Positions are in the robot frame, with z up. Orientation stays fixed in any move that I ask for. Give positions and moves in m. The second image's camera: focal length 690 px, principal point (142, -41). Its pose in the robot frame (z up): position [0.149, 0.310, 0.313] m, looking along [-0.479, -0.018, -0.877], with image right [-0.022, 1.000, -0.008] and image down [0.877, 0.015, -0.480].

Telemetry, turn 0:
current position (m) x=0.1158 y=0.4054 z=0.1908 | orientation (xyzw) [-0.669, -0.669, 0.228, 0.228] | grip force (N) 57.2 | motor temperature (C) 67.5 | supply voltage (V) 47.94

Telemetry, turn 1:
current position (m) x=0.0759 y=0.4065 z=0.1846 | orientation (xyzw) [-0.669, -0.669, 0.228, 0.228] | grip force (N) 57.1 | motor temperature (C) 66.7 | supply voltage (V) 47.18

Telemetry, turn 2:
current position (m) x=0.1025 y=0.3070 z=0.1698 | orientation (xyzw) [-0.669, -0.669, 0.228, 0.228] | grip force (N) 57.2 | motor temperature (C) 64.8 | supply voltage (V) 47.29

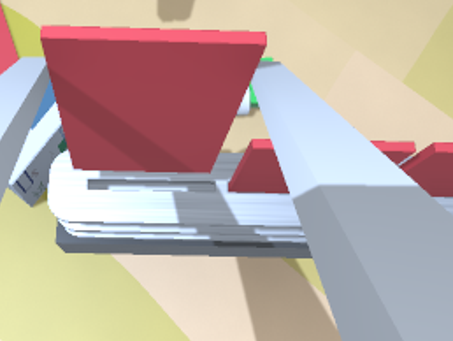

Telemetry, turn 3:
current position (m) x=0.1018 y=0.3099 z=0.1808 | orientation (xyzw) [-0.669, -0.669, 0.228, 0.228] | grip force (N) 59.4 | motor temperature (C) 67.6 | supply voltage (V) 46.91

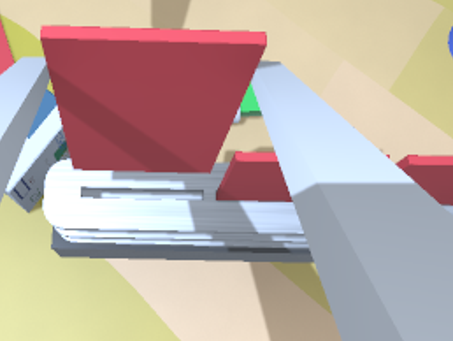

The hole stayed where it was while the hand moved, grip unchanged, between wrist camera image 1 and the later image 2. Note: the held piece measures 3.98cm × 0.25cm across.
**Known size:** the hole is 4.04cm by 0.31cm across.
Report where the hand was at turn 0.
x=0.1158 y=0.4054 z=0.1908

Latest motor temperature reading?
67.6 C

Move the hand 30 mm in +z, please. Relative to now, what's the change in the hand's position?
x=0.0000 y=0.0000 z=0.0300
